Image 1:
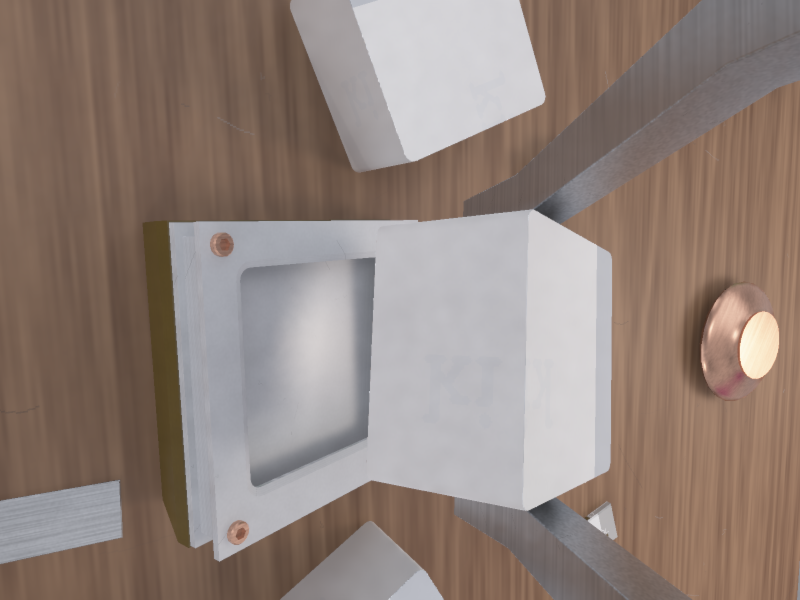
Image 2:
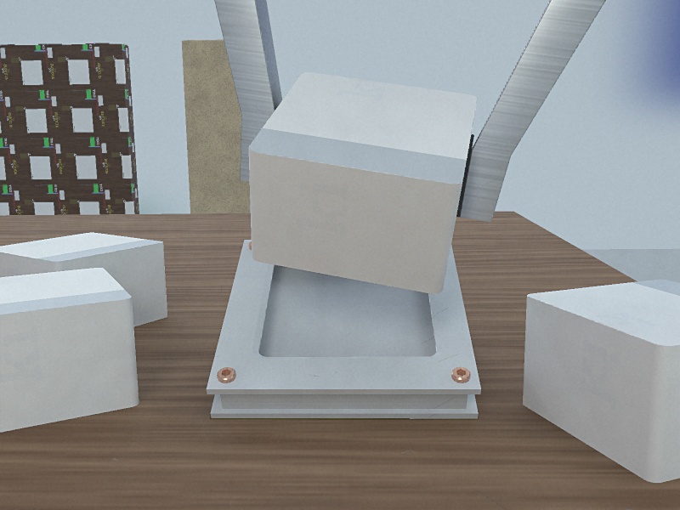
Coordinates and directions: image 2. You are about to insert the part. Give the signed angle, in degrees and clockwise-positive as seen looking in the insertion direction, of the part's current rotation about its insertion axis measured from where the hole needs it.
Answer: +12°

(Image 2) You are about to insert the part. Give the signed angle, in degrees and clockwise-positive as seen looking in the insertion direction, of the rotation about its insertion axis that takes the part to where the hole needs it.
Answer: -12°

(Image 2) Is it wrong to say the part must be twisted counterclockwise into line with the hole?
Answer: No

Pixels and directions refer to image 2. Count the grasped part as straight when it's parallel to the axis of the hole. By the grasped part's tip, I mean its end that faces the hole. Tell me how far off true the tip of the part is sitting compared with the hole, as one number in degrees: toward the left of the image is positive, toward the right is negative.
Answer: 4°

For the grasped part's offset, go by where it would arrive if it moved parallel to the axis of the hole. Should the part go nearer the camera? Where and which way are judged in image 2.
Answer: No

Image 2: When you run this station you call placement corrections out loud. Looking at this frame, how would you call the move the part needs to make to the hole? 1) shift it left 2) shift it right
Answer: 1

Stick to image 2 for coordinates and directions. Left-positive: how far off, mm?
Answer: -5.4 mm

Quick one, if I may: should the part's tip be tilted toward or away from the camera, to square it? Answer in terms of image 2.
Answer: Toward
